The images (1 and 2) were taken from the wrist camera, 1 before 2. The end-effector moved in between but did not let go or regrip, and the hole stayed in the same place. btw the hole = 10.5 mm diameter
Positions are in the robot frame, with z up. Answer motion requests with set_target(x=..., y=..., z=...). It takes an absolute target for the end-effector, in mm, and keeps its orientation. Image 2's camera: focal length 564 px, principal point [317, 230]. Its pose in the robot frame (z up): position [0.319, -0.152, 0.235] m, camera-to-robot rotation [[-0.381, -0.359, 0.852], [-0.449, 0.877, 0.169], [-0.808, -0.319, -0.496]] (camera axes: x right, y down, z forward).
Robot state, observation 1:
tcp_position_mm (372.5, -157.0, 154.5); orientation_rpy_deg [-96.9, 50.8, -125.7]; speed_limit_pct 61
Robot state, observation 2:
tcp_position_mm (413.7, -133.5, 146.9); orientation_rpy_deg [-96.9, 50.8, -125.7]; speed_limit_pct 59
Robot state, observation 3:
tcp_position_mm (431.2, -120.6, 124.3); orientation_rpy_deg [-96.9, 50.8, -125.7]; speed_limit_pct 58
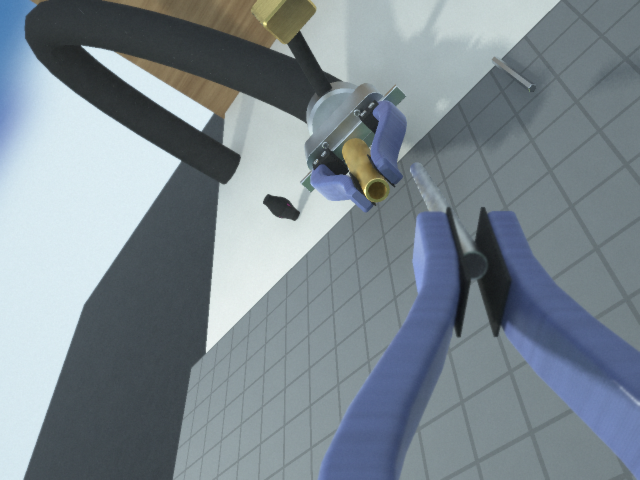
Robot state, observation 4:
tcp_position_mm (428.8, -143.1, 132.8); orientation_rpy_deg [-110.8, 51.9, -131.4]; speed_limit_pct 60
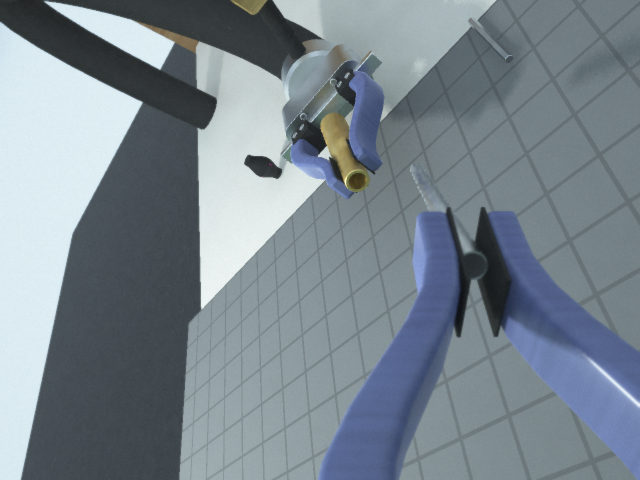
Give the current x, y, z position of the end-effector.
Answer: (428.8, -143.1, 132.8)

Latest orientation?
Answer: [-110.8, 51.9, -131.4]

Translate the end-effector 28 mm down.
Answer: set_target(x=428.8, y=-143.1, z=104.8)

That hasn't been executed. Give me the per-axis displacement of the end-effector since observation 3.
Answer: (-2.4, -22.5, 8.5)
